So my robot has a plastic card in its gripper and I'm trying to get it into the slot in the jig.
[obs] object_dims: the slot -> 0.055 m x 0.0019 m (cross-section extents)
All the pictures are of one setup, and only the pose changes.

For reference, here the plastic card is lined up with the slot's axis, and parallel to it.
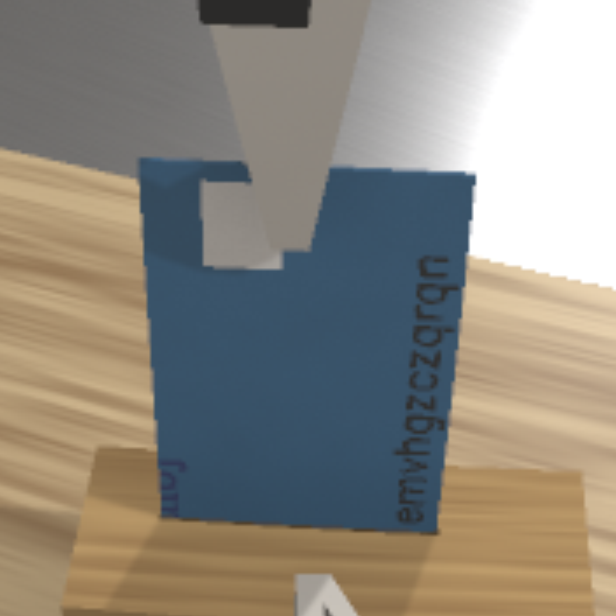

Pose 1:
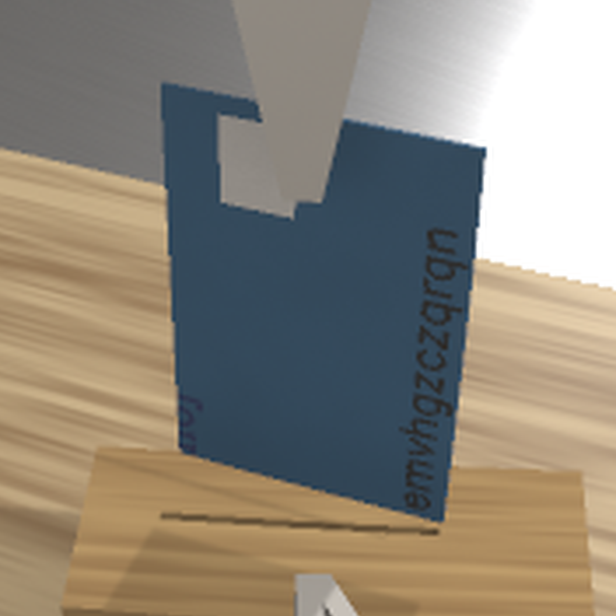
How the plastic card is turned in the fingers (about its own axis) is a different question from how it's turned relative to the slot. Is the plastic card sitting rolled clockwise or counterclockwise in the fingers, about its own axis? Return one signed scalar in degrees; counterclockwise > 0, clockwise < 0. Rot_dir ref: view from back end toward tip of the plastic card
-15.8

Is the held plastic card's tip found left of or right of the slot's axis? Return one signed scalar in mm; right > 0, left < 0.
1.9
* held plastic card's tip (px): (309, 487)

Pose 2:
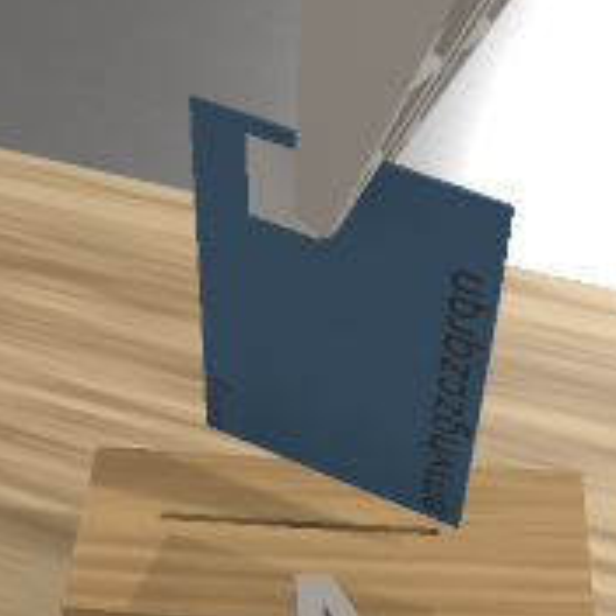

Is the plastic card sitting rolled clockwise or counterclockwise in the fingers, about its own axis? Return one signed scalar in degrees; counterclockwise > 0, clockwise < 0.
6.9

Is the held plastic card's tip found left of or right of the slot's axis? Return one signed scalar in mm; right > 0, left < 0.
5.9
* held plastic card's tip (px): (330, 475)

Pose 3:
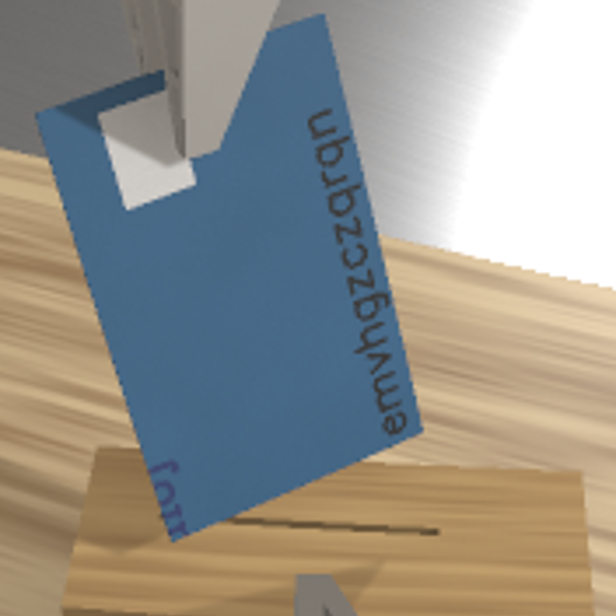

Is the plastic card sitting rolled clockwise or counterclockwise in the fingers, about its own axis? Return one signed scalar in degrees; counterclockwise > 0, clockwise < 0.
-3.7

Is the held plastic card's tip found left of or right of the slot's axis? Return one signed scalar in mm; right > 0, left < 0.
0.1
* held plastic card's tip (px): (300, 486)

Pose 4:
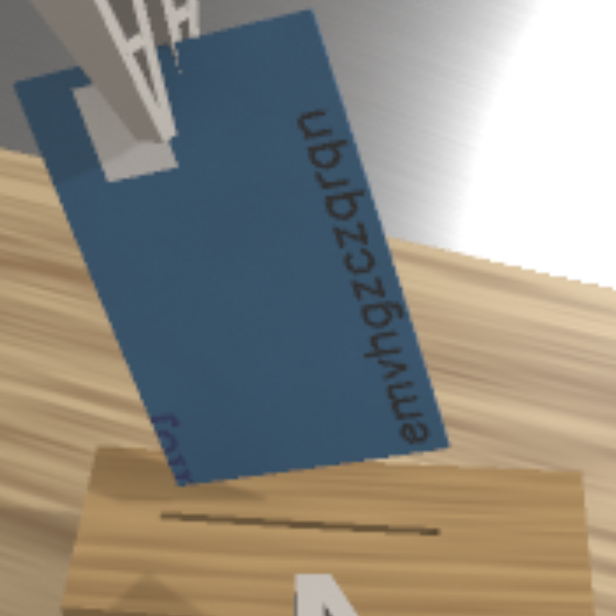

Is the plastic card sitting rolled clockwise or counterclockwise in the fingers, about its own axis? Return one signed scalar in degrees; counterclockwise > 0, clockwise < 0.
27.9

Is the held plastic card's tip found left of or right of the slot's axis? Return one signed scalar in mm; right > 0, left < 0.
2.0
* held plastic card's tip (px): (310, 467)

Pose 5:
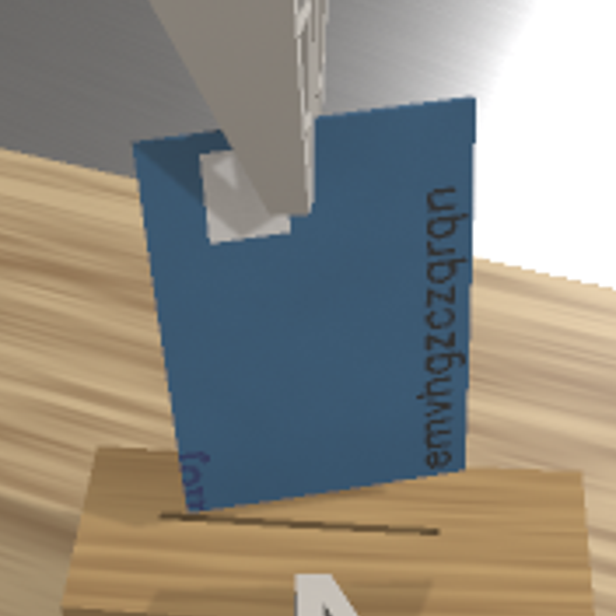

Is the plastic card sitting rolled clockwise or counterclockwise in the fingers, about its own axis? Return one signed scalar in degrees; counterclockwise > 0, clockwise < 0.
20.1

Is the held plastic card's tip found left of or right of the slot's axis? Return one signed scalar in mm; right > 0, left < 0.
5.3
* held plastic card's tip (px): (327, 491)

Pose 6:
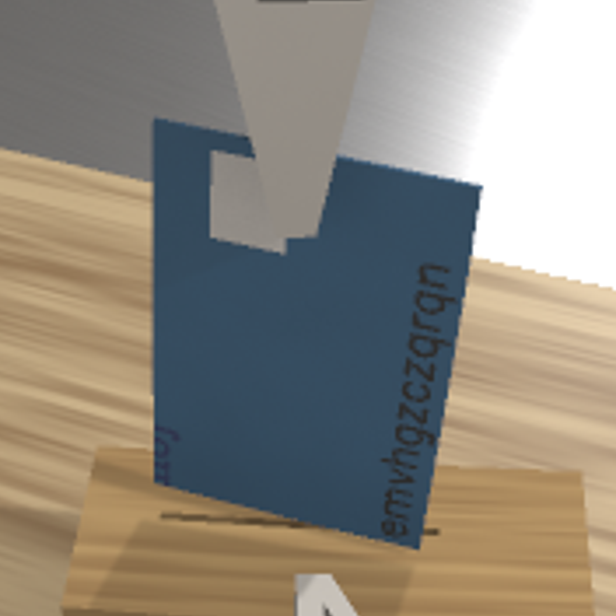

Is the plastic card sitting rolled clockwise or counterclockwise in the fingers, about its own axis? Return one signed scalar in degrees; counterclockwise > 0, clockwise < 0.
-18.1

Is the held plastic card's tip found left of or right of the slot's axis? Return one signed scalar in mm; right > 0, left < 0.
-2.7
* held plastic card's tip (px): (284, 516)

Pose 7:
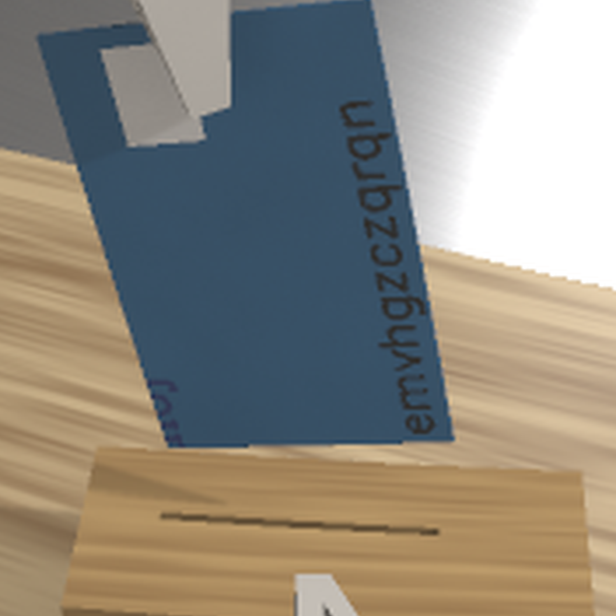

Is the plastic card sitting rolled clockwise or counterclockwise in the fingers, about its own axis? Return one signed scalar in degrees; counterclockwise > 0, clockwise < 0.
-30.0

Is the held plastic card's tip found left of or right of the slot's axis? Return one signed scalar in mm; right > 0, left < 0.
1.3
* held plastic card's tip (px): (307, 445)
